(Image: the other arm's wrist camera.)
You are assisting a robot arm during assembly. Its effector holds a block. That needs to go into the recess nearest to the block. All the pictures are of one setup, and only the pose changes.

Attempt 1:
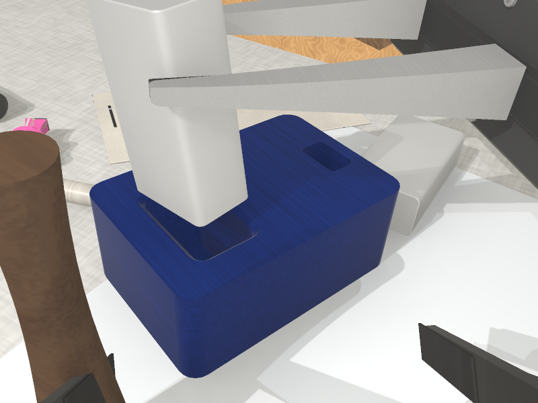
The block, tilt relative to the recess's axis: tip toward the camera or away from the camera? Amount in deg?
toward, 4 degrees
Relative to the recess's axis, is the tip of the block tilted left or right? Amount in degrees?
right, 8 degrees
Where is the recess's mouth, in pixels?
(197, 214)
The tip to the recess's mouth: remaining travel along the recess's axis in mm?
8.0 mm

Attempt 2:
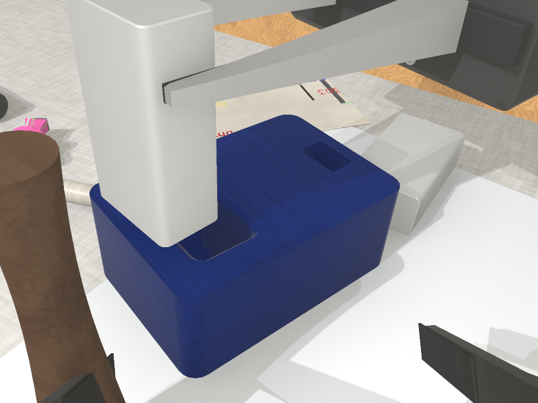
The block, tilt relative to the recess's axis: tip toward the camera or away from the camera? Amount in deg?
toward, 1 degree
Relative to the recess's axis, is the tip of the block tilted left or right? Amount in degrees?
right, 1 degree
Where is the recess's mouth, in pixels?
(197, 214)
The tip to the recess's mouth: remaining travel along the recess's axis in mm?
10.7 mm

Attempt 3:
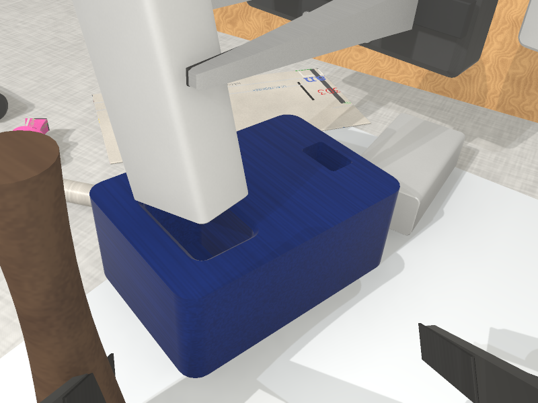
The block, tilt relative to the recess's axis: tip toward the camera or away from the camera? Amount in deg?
toward, 11 degrees
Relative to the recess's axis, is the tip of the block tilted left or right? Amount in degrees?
right, 10 degrees
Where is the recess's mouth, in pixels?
(197, 214)
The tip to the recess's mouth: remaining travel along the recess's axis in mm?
9.7 mm

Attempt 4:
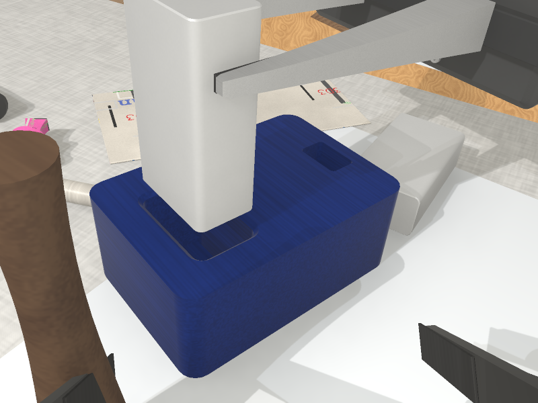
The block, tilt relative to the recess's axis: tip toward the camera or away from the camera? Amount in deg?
0 degrees
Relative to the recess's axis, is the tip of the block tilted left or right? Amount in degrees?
0 degrees
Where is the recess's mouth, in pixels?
(197, 214)
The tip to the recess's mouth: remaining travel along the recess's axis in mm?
10.3 mm

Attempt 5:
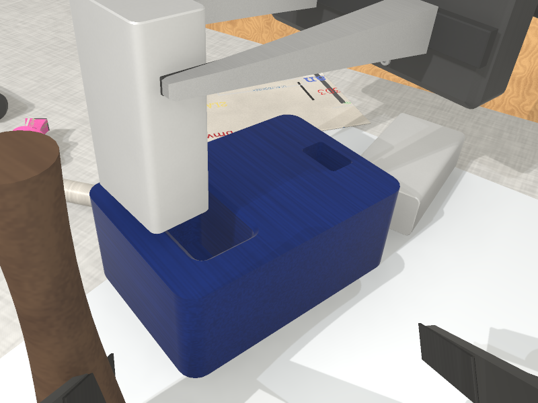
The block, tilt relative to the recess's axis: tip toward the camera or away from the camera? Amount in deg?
toward, 1 degree
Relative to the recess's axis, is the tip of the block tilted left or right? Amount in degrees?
0 degrees
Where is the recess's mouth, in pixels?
(197, 214)
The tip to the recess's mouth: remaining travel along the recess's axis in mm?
7.6 mm

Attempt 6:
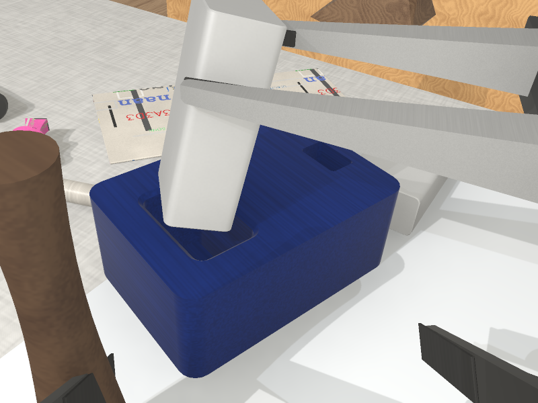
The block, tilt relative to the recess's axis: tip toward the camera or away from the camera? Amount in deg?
toward, 8 degrees
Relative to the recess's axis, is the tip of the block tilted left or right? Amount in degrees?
left, 13 degrees
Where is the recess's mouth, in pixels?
(197, 214)
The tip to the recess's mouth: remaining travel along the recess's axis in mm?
5.1 mm
